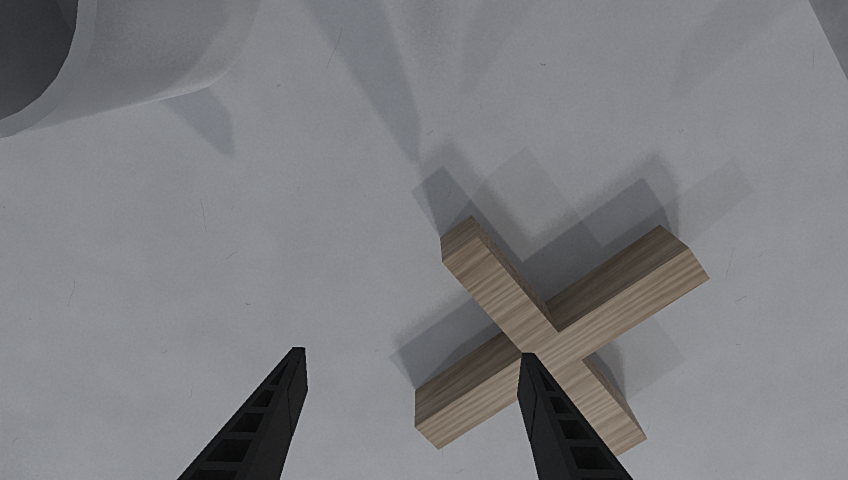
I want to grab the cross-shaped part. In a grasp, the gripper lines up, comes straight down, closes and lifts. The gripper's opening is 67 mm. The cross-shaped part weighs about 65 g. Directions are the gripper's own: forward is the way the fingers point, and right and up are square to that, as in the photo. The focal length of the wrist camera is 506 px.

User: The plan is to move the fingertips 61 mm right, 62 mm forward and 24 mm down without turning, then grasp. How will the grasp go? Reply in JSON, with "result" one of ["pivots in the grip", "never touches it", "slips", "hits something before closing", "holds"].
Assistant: {"result": "holds"}
